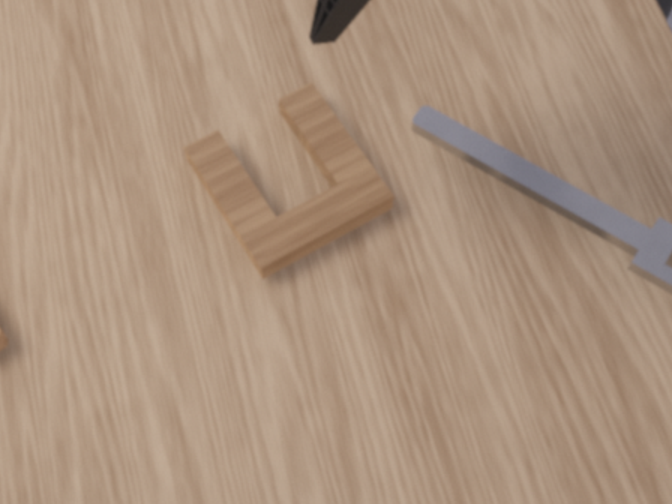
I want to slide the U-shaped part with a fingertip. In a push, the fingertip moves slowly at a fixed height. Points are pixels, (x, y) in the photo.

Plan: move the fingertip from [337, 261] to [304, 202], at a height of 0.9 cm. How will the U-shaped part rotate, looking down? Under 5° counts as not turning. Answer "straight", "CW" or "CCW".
straight
